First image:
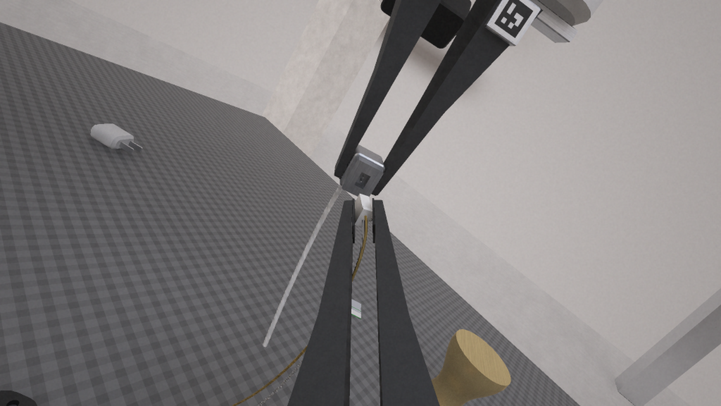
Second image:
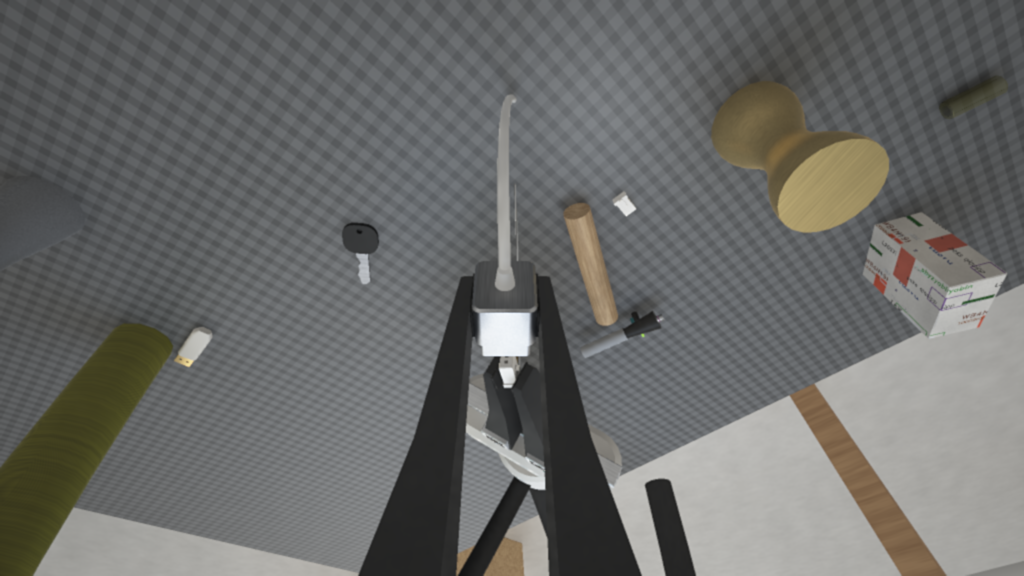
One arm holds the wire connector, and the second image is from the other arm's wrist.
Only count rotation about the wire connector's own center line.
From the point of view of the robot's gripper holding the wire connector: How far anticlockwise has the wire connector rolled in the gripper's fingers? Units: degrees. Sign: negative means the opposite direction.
-27

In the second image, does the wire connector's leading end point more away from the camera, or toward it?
Toward
